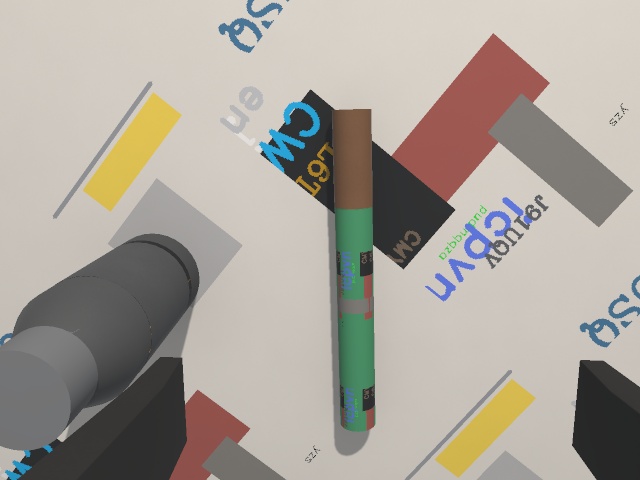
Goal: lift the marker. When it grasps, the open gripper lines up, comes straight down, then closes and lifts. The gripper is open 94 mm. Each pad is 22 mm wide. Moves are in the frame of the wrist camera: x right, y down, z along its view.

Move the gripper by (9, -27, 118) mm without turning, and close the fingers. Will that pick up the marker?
Yes

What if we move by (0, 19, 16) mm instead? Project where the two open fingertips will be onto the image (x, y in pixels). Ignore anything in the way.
(198, 453) and (549, 457)

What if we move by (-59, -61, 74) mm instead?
(69, 180) and (325, 179)
